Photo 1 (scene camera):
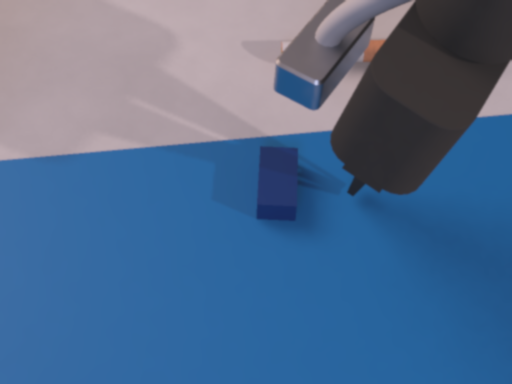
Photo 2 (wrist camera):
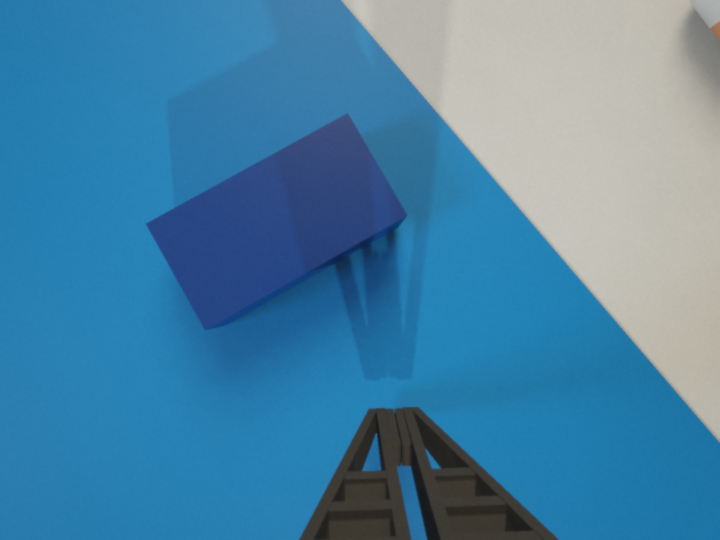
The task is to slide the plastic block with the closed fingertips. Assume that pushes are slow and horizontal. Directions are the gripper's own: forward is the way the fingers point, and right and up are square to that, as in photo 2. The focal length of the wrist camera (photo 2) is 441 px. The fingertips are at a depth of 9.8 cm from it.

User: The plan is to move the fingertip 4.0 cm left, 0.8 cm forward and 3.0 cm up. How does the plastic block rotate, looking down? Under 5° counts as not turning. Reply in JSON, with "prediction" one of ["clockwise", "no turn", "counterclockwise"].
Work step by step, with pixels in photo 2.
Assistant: The push goes from (393, 417) to (214, 285).
In photo 2, it goes mostly left.
The center of mass is at (283, 225).
The push's line passes below the center of mass.
Pushing left, below the center of mass, turns it clockwise.
Answer: {"prediction": "clockwise"}
